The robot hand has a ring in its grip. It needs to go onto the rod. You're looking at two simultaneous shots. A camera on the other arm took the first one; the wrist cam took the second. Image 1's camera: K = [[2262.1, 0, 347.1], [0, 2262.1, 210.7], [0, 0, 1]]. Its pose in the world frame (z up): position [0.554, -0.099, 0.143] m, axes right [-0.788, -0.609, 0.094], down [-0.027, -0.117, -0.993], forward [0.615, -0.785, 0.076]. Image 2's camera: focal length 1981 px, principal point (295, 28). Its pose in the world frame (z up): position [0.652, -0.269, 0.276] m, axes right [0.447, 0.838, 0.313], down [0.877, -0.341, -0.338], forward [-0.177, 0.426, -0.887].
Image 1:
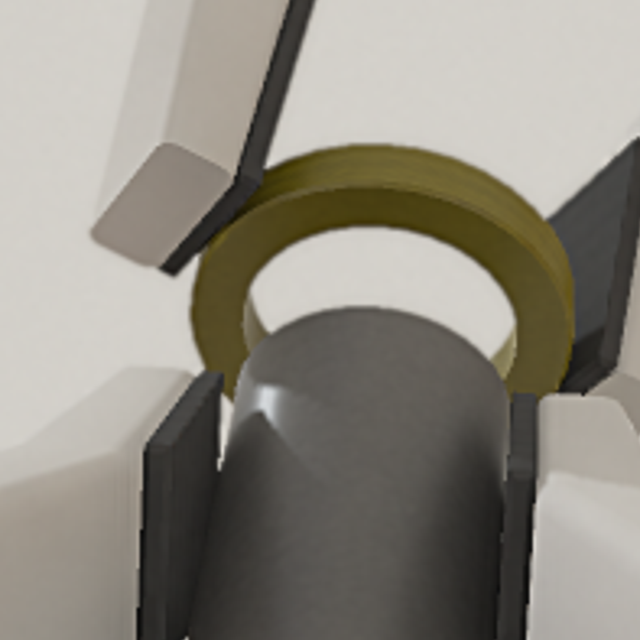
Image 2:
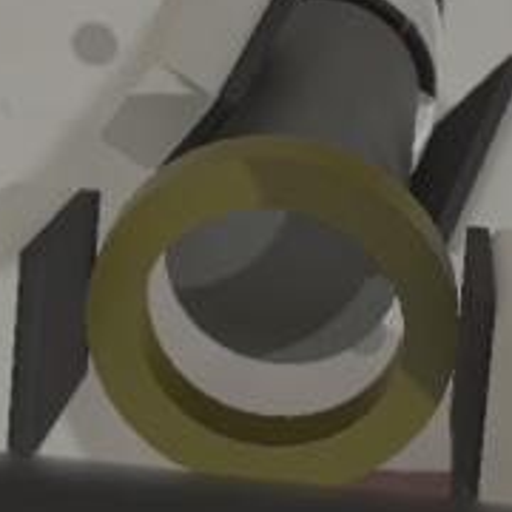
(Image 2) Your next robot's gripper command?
It's lined up and straight, so slide it straight on.

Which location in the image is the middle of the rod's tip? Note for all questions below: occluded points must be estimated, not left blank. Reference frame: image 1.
(372, 408)

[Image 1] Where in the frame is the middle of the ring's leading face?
(379, 334)

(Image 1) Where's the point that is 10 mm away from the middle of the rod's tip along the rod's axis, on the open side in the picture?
(385, 304)

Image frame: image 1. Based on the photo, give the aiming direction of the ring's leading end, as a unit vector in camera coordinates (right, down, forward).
[-0.10, 0.63, -0.77]

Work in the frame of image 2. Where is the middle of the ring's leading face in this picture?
(276, 301)

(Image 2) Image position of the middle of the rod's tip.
(282, 258)

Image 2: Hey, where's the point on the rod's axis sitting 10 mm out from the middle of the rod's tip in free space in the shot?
(268, 323)

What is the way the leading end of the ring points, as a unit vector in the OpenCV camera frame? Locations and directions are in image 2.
[0.09, -0.33, 0.94]

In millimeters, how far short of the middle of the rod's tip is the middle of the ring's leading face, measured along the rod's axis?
6.9 mm

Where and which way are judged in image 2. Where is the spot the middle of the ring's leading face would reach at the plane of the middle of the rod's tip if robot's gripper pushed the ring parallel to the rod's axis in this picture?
(286, 258)

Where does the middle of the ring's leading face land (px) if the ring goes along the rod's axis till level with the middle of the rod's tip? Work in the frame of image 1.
(369, 406)

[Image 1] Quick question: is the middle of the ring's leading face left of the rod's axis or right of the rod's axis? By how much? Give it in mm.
Left, 0.2 mm
